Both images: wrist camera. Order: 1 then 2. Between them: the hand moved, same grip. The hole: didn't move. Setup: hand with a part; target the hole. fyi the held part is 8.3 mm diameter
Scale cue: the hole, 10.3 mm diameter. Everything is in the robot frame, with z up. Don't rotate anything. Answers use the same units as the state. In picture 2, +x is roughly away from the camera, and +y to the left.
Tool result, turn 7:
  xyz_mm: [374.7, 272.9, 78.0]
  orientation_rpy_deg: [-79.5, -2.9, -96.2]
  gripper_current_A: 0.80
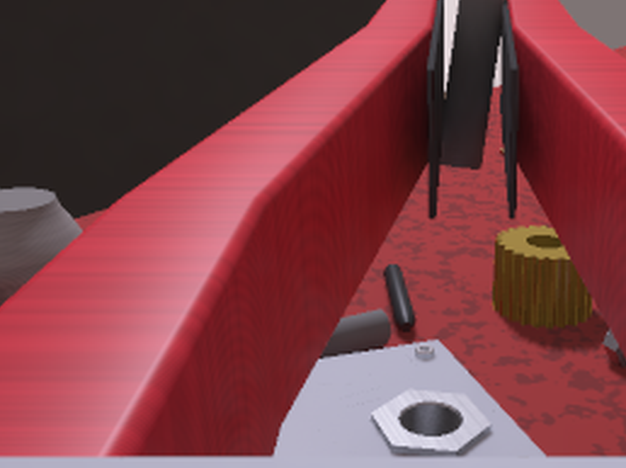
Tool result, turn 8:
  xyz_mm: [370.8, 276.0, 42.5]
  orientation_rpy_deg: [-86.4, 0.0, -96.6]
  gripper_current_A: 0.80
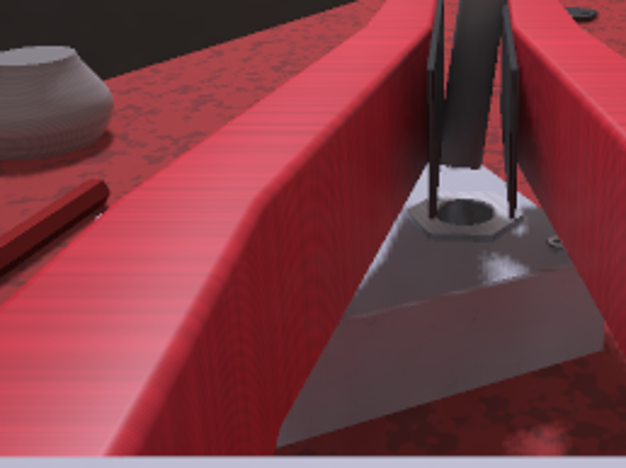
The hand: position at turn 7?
[374.7, 272.9, 78.0]
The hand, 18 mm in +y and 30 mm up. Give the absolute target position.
[370.8, 294.0, 72.5]
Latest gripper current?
0.80 A
